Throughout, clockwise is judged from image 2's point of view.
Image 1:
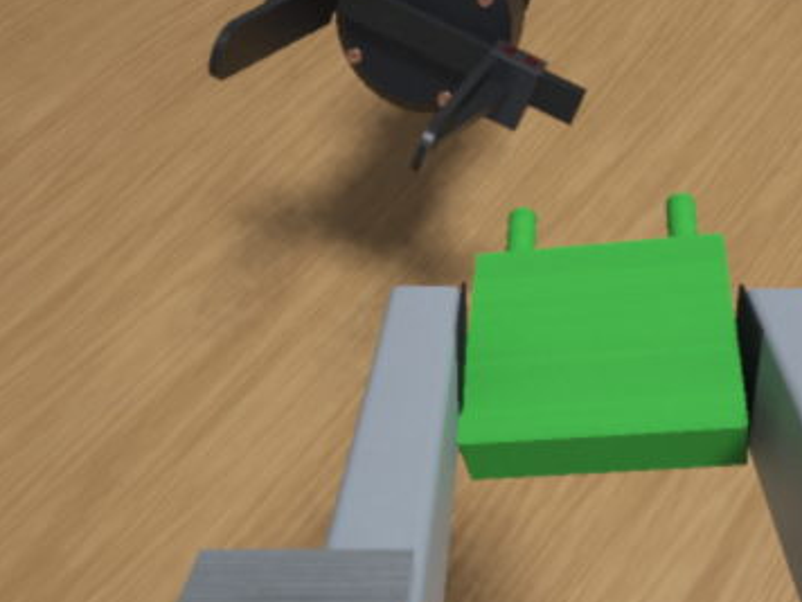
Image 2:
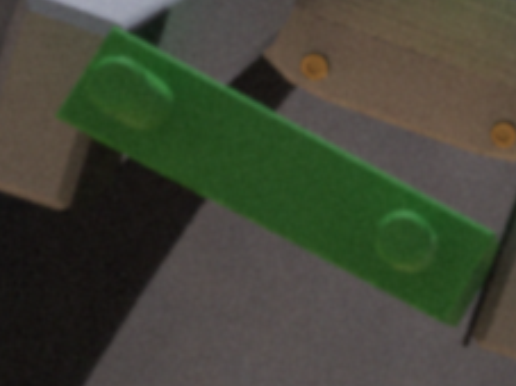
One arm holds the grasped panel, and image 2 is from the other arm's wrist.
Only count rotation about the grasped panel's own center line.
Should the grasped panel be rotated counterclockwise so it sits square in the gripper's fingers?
Yes
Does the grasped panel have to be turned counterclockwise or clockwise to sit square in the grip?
Counterclockwise
